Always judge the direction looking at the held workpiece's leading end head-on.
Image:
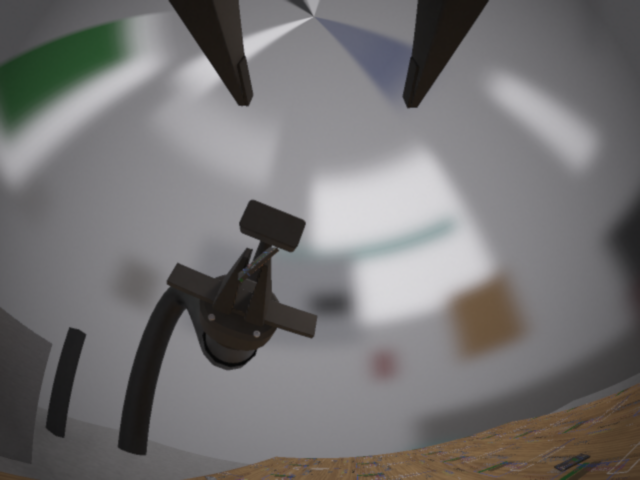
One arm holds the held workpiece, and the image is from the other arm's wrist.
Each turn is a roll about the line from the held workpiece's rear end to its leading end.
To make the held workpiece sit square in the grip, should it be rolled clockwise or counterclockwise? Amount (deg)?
30° counterclockwise
